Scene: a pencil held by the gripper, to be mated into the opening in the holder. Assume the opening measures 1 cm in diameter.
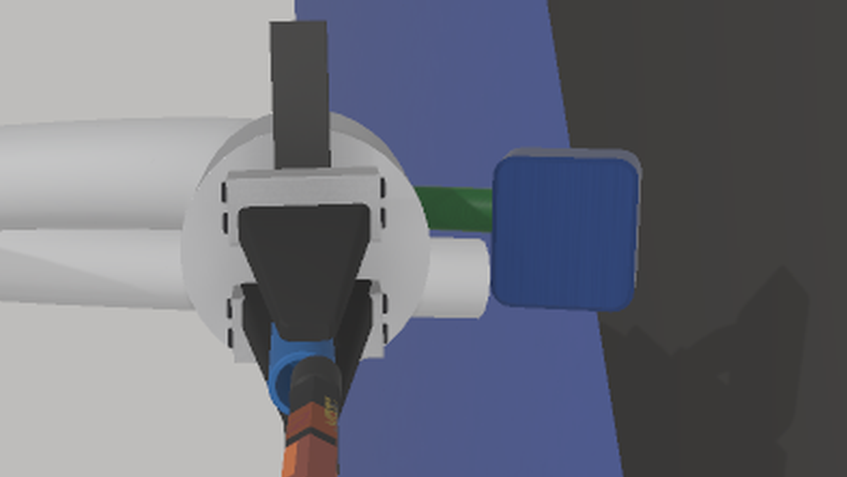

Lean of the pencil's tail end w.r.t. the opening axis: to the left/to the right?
left
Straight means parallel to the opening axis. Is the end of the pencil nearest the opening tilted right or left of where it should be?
right
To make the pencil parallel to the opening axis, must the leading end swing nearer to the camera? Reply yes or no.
no
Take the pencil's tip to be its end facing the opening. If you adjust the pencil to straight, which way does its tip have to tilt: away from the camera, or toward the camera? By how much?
Away from the camera, 2 degrees
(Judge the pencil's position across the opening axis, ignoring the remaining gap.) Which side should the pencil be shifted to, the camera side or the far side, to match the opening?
The far side, 3.5 mm.
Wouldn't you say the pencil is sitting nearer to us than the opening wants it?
Yes
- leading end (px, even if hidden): x=316, y=377
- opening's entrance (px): x=302, y=385
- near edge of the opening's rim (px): x=301, y=359
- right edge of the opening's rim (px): x=330, y=385
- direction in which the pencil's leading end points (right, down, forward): [0.01, -0.27, 0.96]
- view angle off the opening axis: 16°
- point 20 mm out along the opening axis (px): x=303, y=419
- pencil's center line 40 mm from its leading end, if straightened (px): x=320, y=450
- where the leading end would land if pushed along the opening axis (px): x=316, y=367
